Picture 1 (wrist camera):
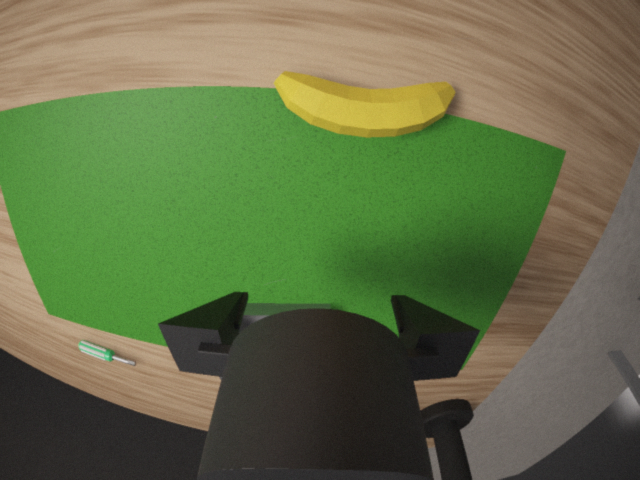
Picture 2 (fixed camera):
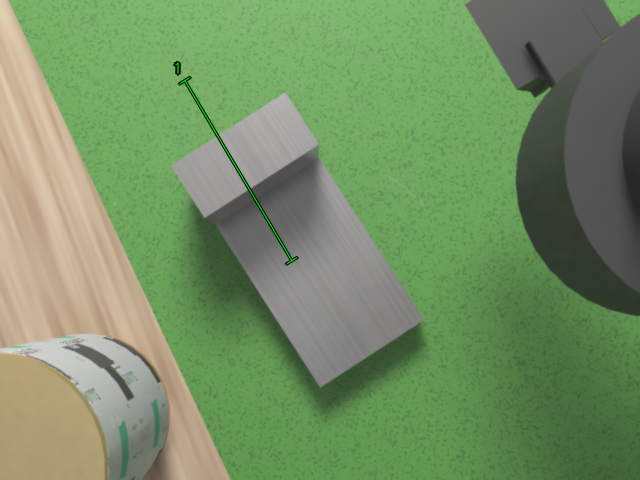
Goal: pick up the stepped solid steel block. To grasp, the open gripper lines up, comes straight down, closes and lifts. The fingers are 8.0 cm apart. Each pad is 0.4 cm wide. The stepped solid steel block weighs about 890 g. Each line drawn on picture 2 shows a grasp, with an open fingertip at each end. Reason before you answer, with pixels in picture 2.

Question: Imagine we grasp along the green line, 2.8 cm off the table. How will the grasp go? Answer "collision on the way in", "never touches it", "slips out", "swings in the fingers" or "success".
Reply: Open fingertips: (184, 80) and (291, 260)
Way in: clear.
The fingers overlap it by 2.5 cm from their tips.
Width at the pads: 2.2 cm
Once gripped, the pads press on it head-on.
Weight: about 890 g
Center of mass: (286, 220), 2.5 cm horizontally from the middle of where it's gripped
The pads can hold that.
Answer: success
